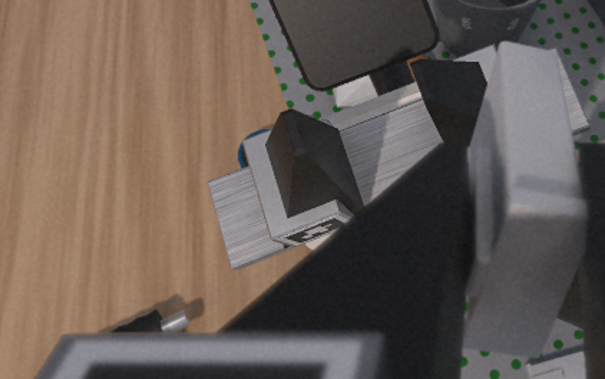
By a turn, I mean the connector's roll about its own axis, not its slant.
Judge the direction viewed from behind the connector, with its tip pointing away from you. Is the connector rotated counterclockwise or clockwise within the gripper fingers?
Clockwise

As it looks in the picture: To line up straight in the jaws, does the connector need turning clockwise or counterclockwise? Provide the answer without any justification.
Counterclockwise

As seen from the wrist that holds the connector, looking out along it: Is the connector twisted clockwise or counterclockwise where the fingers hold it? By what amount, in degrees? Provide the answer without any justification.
Clockwise, 15.3 degrees

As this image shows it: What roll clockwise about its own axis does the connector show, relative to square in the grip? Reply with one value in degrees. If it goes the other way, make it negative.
+15.3
